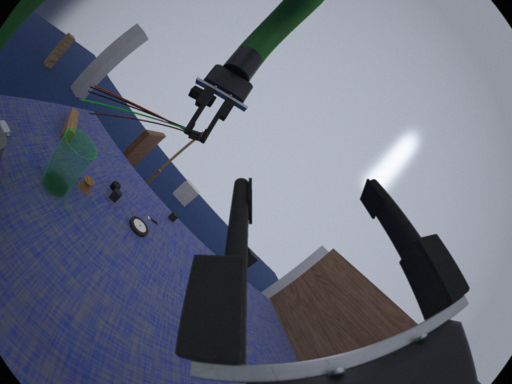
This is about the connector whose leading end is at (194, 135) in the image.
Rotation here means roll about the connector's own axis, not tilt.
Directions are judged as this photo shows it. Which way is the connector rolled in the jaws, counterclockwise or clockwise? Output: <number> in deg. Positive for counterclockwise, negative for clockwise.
+11.5

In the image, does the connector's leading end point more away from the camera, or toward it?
toward
